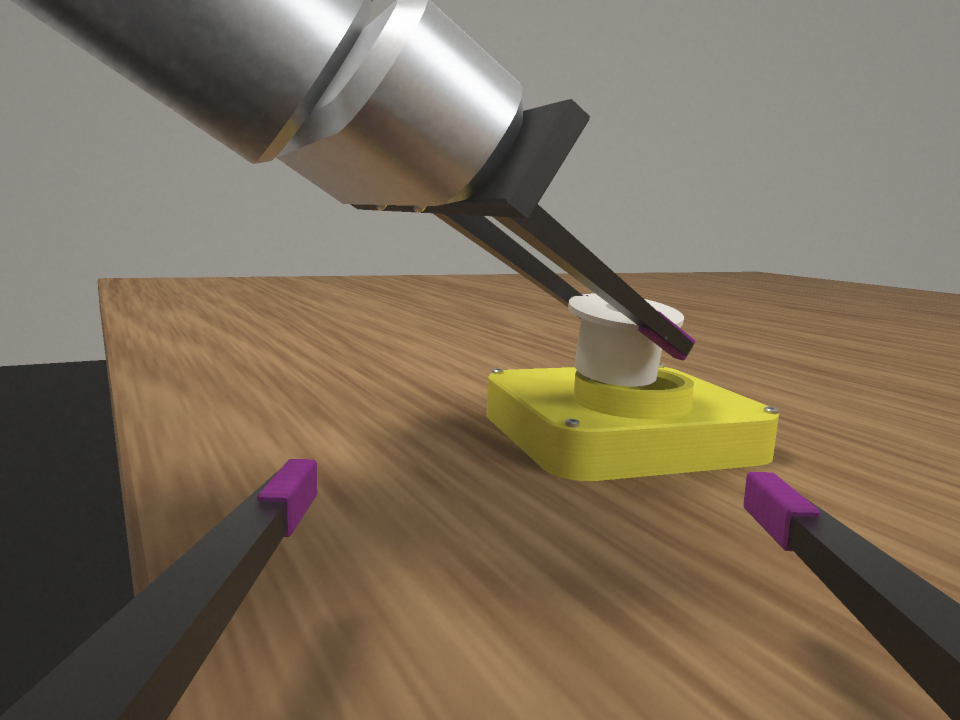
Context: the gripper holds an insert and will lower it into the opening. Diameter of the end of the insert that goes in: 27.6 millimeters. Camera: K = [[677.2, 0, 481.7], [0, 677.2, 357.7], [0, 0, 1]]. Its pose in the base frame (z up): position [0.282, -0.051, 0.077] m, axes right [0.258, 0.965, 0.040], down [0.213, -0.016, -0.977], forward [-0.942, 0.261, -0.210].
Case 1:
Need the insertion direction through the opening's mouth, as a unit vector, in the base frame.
[0.00, 0.00, -1.00]

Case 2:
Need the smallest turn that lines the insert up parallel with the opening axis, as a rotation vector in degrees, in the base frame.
[1, -8, 0]

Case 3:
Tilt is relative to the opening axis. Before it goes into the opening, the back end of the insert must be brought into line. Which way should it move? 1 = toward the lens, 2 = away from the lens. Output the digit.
2

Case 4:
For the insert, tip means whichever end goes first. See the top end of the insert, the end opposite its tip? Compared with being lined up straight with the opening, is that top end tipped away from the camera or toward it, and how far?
Toward the camera, 6.4 degrees.

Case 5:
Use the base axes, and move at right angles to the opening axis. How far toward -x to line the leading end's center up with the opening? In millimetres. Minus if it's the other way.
-1.6

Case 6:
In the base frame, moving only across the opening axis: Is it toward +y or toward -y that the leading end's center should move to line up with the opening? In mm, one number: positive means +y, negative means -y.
6.3

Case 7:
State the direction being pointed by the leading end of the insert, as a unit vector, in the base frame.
[-0.14, -0.02, -0.99]

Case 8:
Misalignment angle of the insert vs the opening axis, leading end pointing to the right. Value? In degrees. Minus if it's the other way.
-4.7

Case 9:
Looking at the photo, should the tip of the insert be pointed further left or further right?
It should be pointed further right.

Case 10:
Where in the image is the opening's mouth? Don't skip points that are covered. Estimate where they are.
(633, 377)

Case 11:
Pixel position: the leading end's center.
(615, 370)

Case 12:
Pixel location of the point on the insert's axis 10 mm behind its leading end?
(619, 342)

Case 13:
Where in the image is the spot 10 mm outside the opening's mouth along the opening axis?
(636, 348)

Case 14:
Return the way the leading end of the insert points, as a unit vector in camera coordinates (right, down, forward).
[-0.10, 0.94, 0.33]

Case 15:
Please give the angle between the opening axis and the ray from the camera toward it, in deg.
77.1°

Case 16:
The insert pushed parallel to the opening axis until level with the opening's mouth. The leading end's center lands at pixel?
(614, 376)
